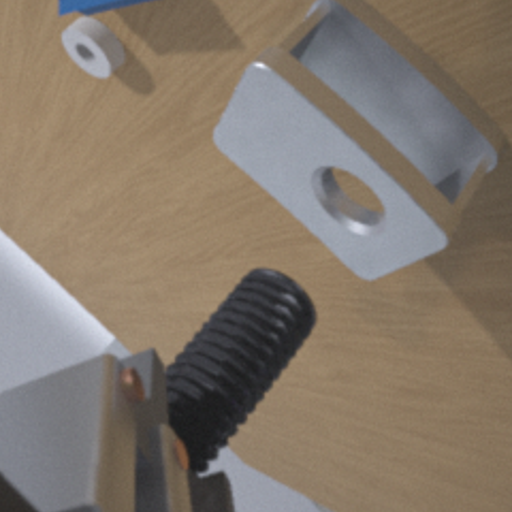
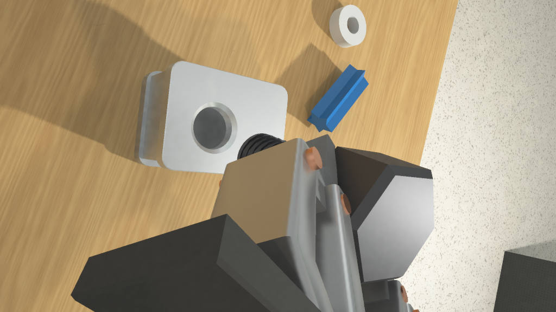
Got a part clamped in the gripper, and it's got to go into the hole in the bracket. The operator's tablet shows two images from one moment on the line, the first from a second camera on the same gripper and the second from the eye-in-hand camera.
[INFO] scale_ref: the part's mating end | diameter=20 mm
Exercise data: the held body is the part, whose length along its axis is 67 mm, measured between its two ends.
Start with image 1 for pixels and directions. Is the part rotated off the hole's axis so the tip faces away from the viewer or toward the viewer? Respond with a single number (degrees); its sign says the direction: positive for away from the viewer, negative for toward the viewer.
13
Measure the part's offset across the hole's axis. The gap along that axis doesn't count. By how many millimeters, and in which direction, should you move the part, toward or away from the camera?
12.0 mm away from the camera
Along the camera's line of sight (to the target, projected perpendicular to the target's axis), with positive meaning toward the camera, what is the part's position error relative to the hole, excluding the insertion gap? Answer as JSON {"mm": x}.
{"mm": 12.0}
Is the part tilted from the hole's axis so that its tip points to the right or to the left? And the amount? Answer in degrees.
1° left
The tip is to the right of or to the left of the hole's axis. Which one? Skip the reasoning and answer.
right
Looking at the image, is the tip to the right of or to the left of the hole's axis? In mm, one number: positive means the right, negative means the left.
2.0
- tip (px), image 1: [280, 300]
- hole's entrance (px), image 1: [348, 202]
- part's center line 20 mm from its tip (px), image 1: [232, 362]
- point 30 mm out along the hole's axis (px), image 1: [284, 281]
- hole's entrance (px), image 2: [215, 128]
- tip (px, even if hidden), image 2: [258, 157]
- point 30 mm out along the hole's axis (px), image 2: [249, 126]
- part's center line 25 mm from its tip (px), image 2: [297, 177]
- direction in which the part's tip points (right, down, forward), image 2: [-0.56, -0.26, 0.79]
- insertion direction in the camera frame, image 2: [-0.59, -0.03, 0.81]
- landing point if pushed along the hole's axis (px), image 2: [211, 153]
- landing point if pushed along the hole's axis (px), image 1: [370, 187]
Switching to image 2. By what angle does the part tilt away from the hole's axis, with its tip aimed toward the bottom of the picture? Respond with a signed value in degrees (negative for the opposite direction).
-13
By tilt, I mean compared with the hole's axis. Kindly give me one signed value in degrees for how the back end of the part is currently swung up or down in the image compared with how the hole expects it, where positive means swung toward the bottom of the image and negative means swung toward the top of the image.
+13°
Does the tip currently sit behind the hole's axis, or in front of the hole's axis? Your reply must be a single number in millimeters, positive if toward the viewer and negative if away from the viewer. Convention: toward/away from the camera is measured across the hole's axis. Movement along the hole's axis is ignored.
1.6
